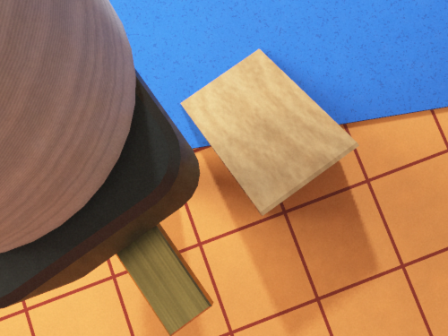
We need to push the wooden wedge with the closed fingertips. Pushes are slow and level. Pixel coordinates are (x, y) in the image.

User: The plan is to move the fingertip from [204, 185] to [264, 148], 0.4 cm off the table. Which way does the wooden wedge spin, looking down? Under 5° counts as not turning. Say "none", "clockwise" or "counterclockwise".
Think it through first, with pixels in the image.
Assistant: In the image, it goes mostly right.
The center of mass is at [272, 142].
The push's line passes through the center of mass.
Pushing right, through the center of mass, slides it with almost no turn.
Answer: none
